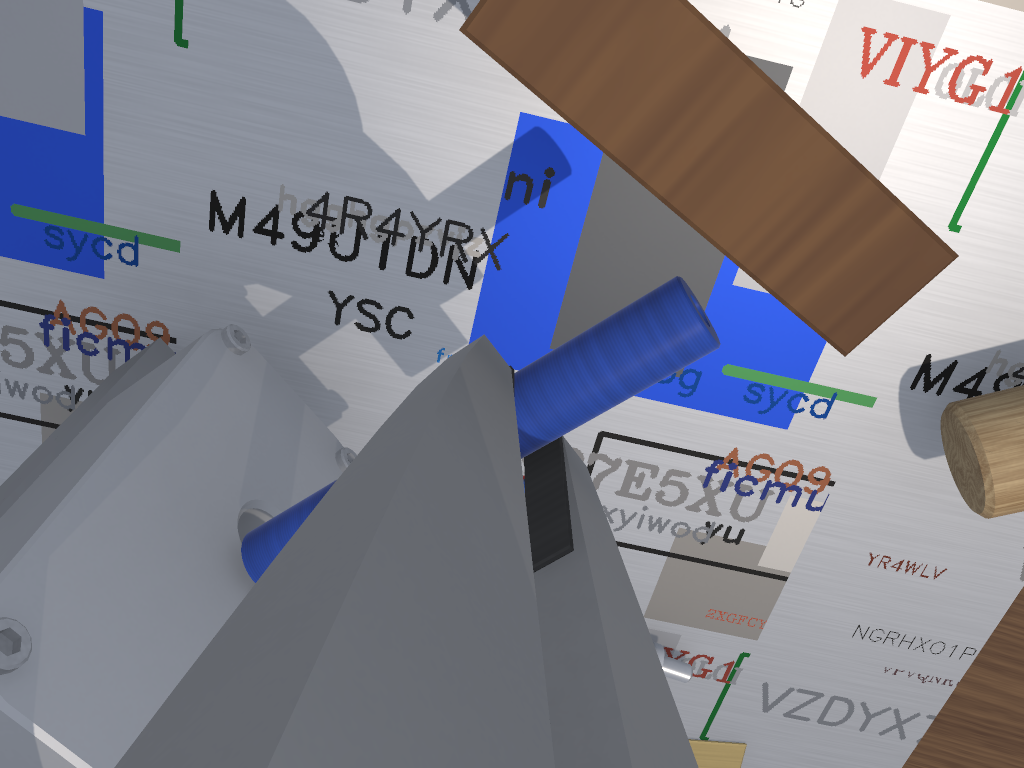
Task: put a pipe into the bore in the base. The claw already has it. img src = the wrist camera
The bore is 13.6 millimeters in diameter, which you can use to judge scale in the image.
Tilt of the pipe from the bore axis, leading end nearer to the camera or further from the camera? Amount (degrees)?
0°

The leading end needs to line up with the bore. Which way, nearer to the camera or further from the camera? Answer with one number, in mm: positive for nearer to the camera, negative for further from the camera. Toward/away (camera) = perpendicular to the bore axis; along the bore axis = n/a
-8.0

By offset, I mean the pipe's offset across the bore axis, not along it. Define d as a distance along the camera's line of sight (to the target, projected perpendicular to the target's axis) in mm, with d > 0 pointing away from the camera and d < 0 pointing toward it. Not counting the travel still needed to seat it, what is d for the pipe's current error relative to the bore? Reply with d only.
-8.0

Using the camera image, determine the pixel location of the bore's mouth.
[270, 538]

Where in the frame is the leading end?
[267, 561]

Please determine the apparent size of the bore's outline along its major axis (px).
72

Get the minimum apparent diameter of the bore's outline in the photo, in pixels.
45

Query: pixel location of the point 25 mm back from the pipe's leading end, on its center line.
[376, 498]

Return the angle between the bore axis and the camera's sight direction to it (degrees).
54

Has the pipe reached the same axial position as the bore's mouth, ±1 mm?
No

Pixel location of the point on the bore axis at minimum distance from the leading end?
[281, 531]

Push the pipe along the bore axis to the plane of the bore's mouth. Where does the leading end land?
[255, 568]
